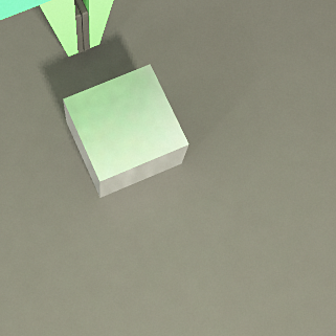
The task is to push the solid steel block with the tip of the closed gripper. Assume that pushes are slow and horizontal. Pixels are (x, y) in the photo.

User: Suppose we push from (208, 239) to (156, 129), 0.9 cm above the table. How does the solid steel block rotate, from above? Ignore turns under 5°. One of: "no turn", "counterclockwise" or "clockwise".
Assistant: counterclockwise
